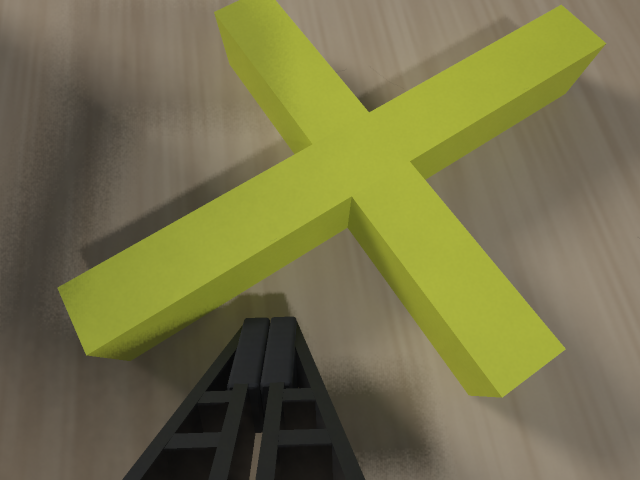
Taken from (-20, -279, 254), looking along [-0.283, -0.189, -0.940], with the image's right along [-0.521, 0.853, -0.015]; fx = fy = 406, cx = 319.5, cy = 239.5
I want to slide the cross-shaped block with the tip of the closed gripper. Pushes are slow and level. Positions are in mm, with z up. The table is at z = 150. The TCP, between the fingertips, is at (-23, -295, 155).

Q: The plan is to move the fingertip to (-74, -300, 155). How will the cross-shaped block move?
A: It slides along with almost no turn.

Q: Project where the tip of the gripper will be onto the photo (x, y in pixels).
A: (362, 166)

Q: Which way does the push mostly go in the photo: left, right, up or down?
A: up

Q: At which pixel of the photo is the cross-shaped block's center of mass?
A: (357, 173)

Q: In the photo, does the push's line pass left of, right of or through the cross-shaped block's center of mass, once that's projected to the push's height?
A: Through it
